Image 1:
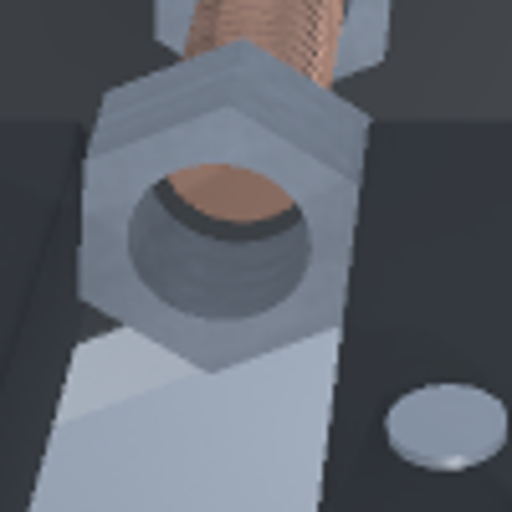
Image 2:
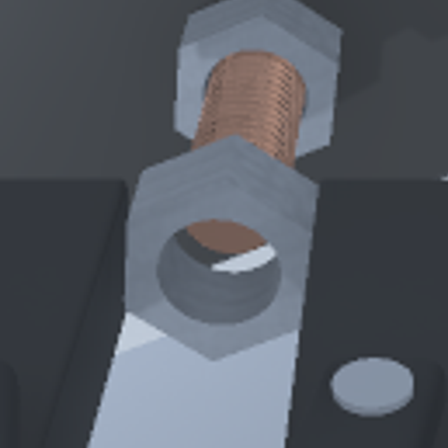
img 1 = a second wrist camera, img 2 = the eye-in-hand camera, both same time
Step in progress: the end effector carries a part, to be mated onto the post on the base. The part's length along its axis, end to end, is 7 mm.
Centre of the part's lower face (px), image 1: [235, 167]
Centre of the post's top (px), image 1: [238, 157]
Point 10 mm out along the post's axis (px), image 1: [214, 269]
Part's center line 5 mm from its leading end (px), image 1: [223, 222]
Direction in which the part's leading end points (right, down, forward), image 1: [0.00, -0.41, 0.91]
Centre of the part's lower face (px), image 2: [229, 221]
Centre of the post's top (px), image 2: [231, 210]
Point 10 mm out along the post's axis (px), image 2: [215, 286]
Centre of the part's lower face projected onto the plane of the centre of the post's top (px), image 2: [231, 212]
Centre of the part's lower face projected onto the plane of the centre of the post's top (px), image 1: [238, 154]
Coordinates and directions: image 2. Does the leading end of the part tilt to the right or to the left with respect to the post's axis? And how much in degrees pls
0.0 deg
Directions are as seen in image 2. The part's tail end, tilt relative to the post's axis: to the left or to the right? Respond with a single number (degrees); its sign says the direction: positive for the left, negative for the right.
0.0
